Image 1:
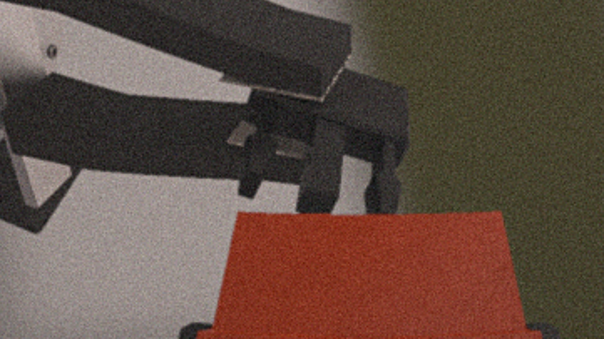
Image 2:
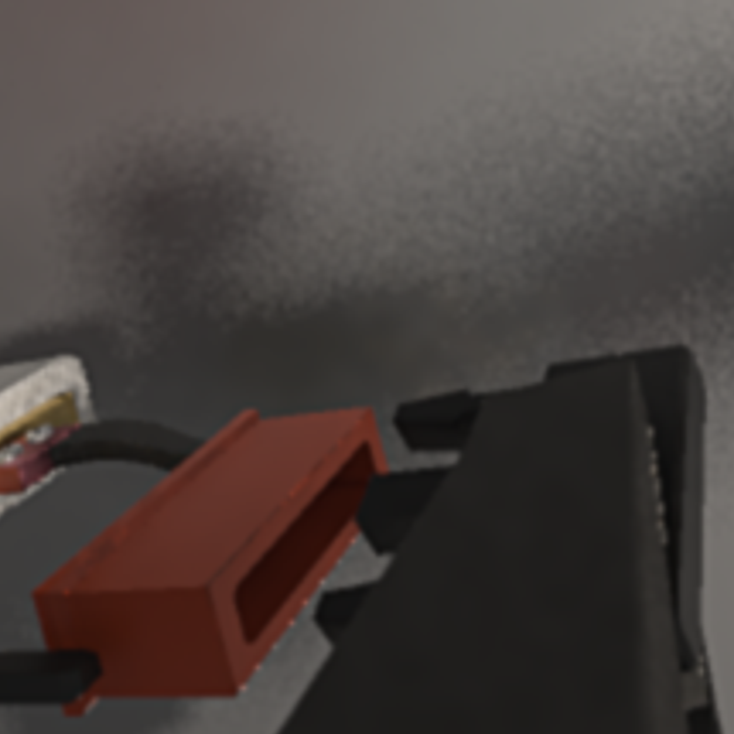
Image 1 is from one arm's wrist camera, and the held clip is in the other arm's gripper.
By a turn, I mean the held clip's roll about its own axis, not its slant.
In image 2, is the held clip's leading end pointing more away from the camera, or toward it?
Away

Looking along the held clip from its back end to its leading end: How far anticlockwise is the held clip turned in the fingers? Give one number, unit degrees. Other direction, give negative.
21
